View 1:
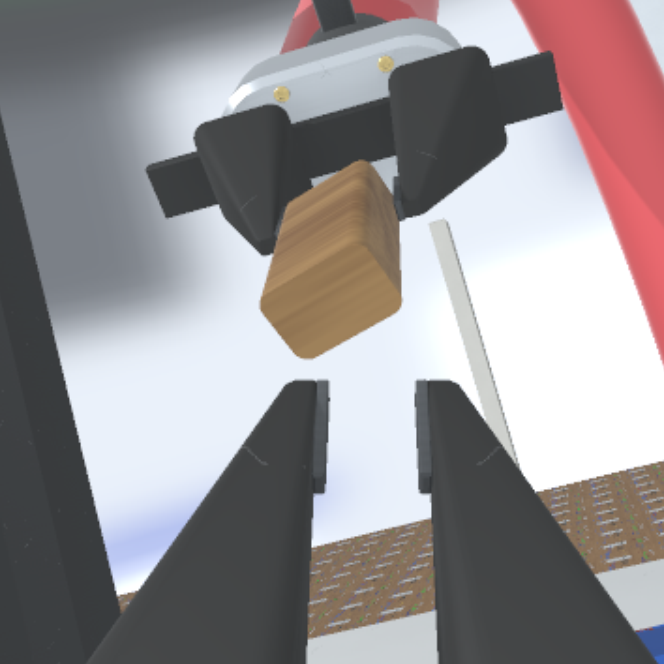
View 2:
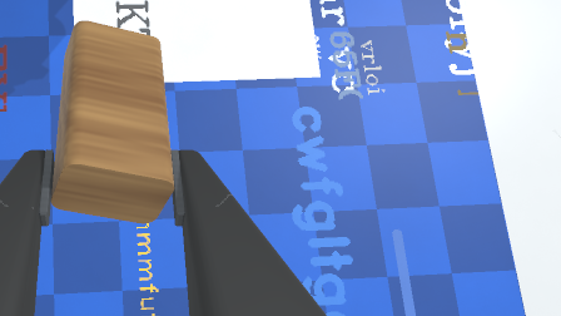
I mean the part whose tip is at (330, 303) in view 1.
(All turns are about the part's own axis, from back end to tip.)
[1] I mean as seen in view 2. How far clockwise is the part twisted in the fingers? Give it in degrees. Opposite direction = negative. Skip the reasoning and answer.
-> 17
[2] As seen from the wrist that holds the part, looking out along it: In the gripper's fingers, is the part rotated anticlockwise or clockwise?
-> Clockwise
